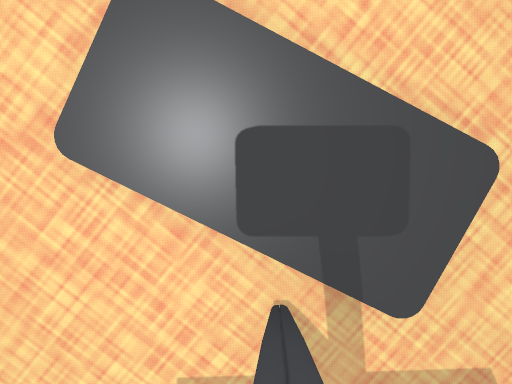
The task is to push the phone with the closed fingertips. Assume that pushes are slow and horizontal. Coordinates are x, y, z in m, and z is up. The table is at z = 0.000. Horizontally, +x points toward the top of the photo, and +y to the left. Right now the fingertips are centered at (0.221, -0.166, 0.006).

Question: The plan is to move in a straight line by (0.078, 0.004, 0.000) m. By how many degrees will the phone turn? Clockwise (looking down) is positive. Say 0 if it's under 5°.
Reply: 0
